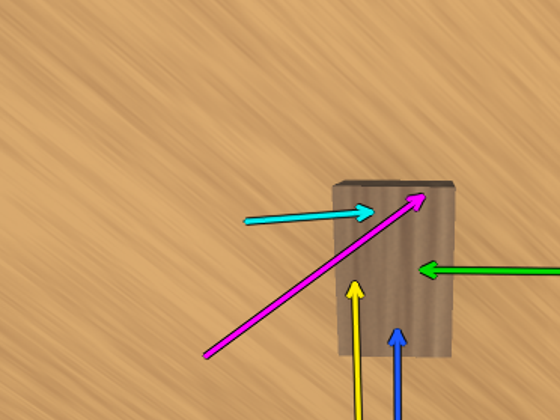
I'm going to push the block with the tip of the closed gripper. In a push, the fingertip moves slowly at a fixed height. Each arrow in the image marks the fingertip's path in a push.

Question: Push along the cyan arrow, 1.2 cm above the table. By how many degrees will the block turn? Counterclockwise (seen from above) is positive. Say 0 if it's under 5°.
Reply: -26
